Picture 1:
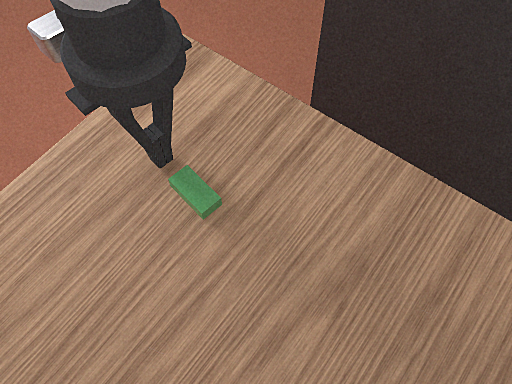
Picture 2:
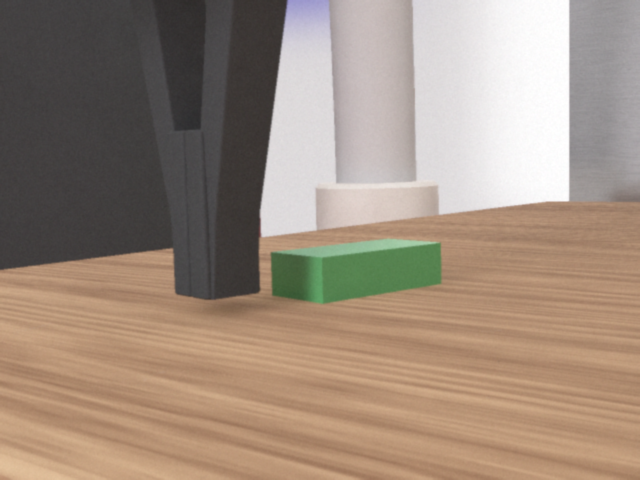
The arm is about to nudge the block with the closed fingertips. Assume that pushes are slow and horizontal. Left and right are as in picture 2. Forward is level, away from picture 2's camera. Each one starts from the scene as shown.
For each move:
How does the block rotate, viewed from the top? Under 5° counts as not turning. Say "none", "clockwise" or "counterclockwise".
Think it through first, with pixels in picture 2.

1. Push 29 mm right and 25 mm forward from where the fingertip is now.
Center of mass: [358, 268]
Path: [217, 293] to [324, 278]
The line of the push goes through the center of mass.
That leaves almost no lever to turn it.
Answer: none

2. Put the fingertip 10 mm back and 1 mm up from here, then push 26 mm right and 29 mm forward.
Center of mass: [358, 268]
Path: [213, 297] to [314, 279]
The line of the push goes through the center of mass.
That leaves almost no lever to turn it.
Answer: none

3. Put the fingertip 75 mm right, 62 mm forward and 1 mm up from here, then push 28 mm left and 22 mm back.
Center of mass: [358, 268]
Path: [460, 256] to [381, 267]
The line of the push goes through the center of mass.
That leaves almost no lever to turn it.
Answer: none

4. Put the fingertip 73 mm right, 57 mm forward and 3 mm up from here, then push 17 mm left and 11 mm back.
Center of mass: [358, 268]
Path: [458, 252] to [411, 258]
The line of the push goes through the center of mass.
That leaves almost no lever to turn it.
Answer: none

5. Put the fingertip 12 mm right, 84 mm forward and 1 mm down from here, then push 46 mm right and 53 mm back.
Center of mass: [358, 268]
Path: [276, 258] to [418, 274]
Looking along the push, its line passes 12 mm left of the center of mass.
Pushing on the left turns it clockwise.
Answer: clockwise

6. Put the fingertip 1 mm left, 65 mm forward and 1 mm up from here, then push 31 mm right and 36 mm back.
Center of mass: [358, 268]
Path: [237, 260] to [330, 272]
Looking along the push, its line passes 10 mm right of the center of mass.
Pushing on the right turns it counterclockwise.
Answer: counterclockwise
